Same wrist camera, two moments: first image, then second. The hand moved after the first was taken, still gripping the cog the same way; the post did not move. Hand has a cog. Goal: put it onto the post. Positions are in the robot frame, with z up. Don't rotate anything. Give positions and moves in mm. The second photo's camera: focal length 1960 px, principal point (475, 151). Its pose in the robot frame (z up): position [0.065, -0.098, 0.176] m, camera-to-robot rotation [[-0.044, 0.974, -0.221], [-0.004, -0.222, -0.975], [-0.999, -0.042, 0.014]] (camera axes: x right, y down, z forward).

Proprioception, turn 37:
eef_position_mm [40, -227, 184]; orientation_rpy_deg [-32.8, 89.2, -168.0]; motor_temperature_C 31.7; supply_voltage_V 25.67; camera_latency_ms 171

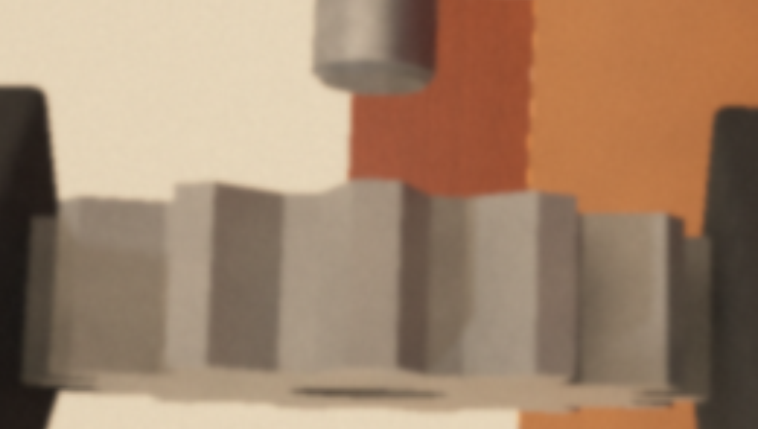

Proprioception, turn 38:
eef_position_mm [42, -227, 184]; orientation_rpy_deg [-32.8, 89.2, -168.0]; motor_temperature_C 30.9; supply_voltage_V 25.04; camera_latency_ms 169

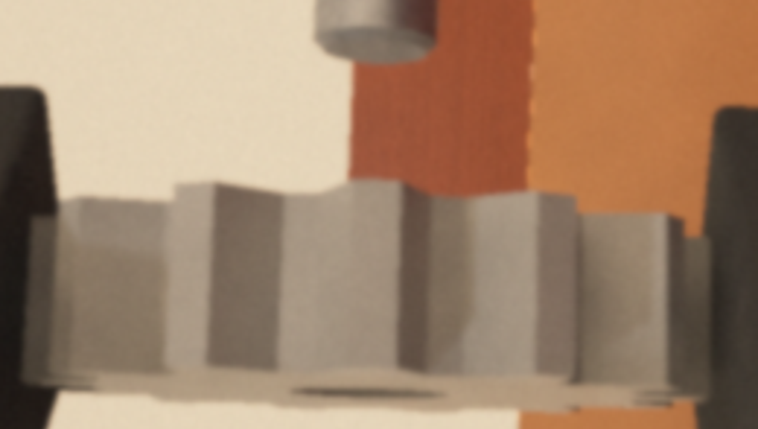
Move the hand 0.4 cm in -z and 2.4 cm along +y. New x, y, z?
[42, -203, 180]

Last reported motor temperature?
30.9 C
